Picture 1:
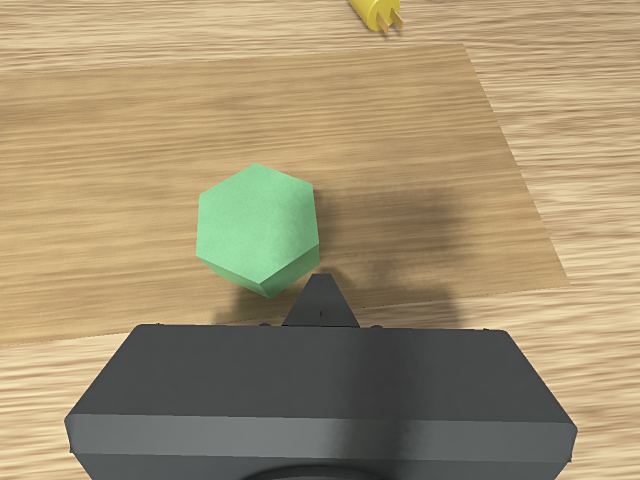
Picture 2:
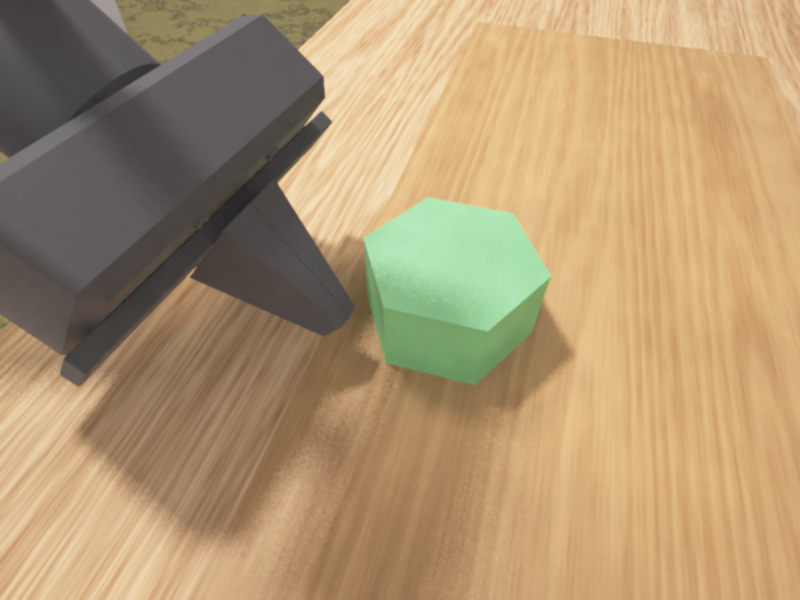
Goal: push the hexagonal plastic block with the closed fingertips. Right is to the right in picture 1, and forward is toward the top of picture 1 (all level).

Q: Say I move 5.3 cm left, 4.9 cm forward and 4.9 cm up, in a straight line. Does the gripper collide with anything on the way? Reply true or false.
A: true

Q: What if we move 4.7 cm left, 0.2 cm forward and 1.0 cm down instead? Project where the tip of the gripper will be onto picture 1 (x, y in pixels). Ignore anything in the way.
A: [232, 285]

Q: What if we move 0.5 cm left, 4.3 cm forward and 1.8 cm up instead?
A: [312, 190]
